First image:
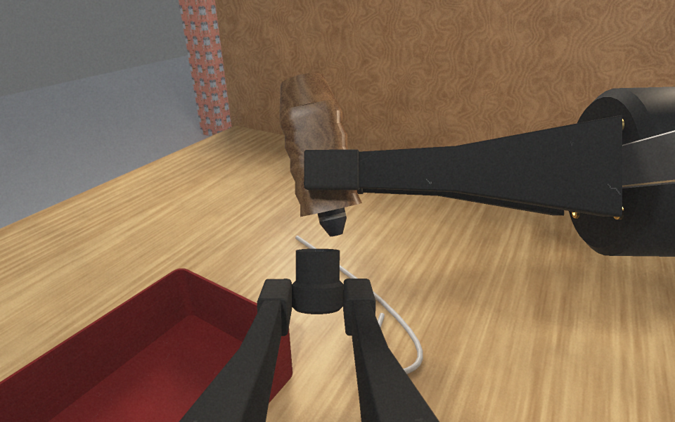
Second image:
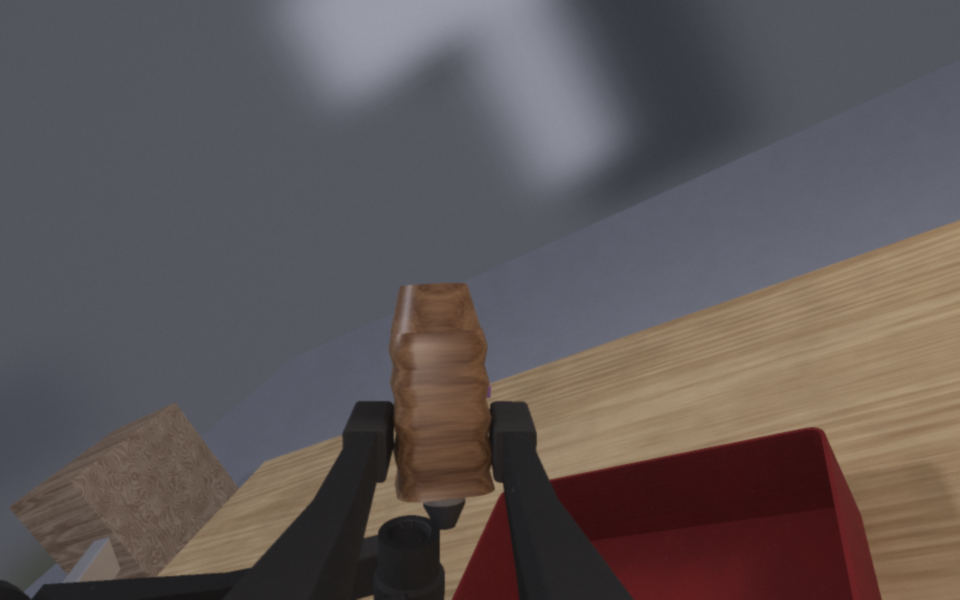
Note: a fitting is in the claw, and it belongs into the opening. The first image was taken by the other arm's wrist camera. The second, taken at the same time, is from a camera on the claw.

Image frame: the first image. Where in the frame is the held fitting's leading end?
(336,235)
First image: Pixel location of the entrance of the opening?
(317,250)
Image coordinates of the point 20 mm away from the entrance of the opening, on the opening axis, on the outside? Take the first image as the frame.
(317,201)
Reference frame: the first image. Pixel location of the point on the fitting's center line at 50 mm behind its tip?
(311,121)
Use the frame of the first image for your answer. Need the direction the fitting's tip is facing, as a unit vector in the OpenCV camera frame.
[0.22, 0.98, 0.04]
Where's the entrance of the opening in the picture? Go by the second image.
(409,531)
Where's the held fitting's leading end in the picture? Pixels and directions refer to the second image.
(445,526)
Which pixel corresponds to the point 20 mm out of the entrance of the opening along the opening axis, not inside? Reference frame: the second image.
(408,468)
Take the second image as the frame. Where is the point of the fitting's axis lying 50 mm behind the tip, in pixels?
(436,347)
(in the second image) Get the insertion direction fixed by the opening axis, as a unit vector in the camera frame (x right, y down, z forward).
[-0.02, 0.98, 0.19]
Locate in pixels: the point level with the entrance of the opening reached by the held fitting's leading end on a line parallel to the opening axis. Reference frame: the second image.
(445,544)
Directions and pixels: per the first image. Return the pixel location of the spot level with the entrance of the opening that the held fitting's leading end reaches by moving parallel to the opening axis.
(336,248)
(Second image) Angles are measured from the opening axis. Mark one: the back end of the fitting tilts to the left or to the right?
left
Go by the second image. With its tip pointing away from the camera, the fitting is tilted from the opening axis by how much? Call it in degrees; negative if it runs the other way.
-13
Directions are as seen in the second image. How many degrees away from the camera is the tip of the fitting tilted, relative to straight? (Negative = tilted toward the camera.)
-13°
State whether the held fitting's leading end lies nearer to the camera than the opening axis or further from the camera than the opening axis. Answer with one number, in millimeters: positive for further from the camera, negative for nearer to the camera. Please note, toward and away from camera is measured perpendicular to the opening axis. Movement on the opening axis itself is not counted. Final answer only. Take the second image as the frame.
-7.0
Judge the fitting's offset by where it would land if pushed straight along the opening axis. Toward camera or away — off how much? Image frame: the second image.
7.0 mm toward the camera.
